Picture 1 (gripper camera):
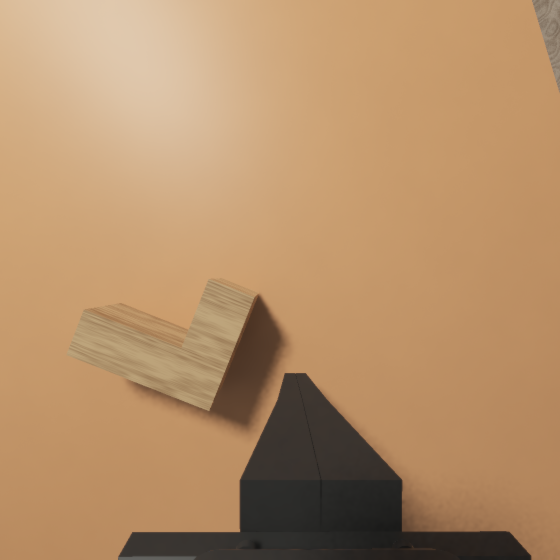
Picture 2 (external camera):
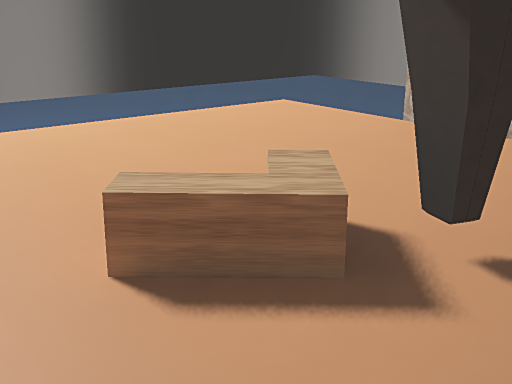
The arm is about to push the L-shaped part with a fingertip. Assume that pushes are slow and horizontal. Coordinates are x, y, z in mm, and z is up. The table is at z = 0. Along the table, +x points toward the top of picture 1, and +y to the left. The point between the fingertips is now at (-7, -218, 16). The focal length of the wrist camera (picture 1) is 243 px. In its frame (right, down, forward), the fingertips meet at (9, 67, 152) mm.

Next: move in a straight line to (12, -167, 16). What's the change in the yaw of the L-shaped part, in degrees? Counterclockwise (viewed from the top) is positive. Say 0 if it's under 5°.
0
